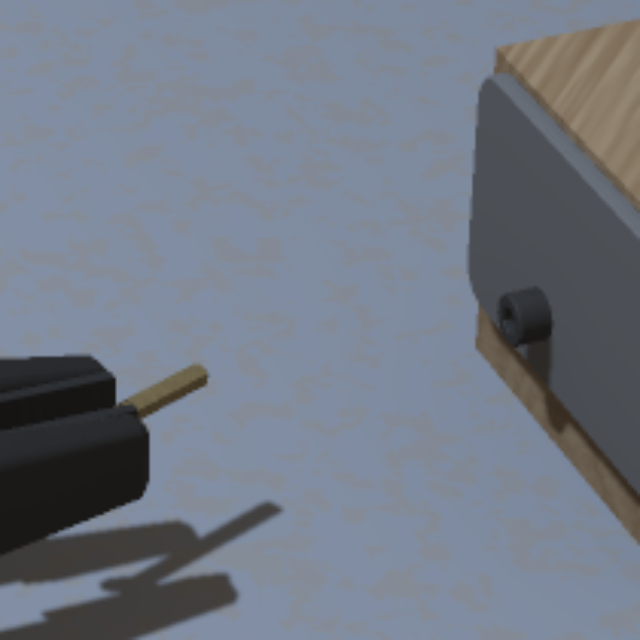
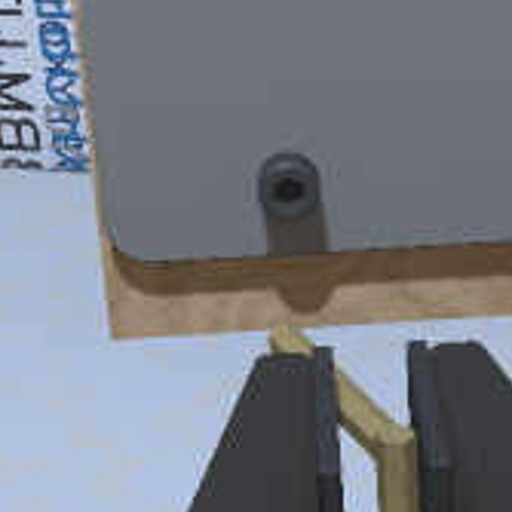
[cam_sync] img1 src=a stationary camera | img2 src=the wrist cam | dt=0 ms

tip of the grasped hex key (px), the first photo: (201, 373)
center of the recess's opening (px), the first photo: (508, 320)
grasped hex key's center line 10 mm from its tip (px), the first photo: (158, 396)
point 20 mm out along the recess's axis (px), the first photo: (405, 343)
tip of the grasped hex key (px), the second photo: (283, 339)
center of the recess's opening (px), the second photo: (288, 193)
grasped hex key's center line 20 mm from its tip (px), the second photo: (350, 406)
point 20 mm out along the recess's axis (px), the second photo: (289, 241)
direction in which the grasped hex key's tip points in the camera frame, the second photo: [-0.44, -0.34, 0.83]
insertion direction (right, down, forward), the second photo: [-0.08, -0.39, 0.92]
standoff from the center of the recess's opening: 58.0 mm
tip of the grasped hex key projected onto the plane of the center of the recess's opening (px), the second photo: (281, 178)
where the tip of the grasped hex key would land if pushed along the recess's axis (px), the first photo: (507, 305)
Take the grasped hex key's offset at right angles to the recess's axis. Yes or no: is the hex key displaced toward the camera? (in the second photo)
Yes
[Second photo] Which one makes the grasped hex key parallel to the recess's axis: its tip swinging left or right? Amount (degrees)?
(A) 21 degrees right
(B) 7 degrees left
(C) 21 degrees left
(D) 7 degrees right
A
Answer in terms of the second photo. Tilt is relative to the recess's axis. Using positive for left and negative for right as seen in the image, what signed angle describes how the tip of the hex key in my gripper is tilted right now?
21°
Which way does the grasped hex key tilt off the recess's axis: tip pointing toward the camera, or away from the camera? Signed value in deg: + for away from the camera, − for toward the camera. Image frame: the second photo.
1
